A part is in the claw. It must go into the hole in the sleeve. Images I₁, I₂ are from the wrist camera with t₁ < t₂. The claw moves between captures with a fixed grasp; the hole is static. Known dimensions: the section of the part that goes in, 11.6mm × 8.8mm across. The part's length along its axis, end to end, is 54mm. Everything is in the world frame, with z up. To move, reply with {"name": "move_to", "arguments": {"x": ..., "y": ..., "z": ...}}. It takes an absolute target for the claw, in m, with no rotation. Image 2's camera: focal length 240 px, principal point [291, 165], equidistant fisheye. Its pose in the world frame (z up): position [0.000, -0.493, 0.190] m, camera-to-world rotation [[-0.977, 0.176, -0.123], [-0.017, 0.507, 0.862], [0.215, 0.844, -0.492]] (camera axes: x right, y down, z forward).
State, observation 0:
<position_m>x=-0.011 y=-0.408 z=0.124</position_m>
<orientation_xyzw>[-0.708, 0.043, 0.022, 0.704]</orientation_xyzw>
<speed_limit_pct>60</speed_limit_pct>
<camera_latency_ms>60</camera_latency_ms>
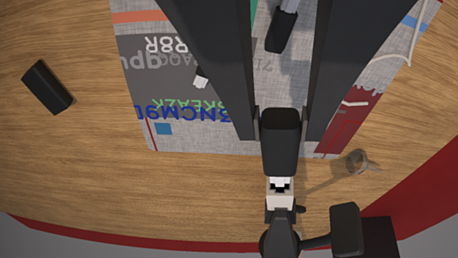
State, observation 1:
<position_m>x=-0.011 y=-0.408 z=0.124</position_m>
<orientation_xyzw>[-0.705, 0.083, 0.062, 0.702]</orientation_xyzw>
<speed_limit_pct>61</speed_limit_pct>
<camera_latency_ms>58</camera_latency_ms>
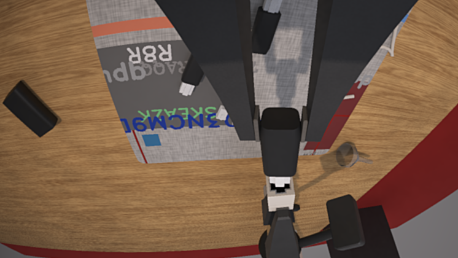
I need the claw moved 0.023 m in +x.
{"name": "move_to", "arguments": {"x": 0.012, "y": -0.408, "z": 0.124}}
